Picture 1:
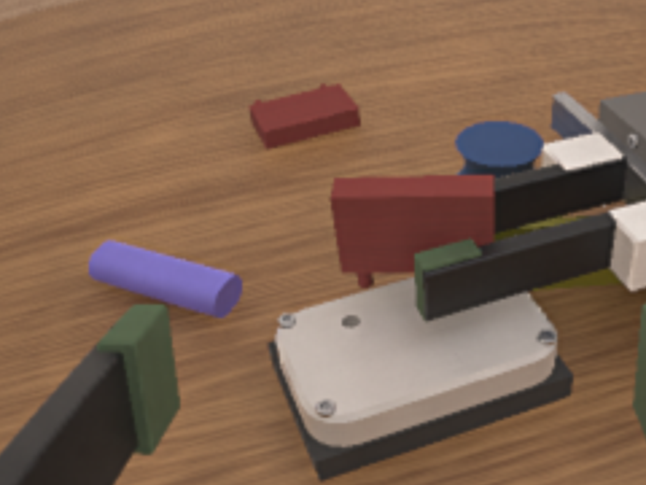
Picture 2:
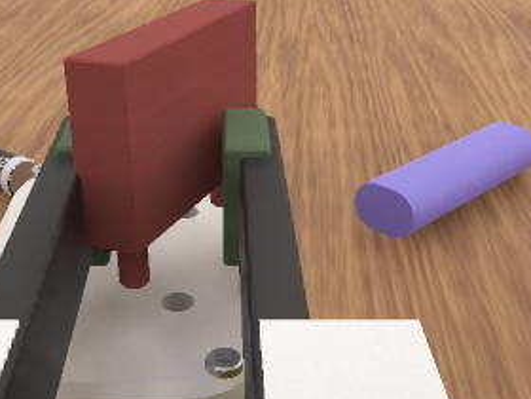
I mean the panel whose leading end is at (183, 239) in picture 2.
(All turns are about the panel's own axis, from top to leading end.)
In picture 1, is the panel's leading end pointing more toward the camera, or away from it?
away
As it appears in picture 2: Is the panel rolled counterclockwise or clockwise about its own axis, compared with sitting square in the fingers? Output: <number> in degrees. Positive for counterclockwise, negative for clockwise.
-25.1
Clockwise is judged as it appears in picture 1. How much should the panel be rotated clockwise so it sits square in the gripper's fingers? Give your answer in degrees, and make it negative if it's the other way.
-25.1
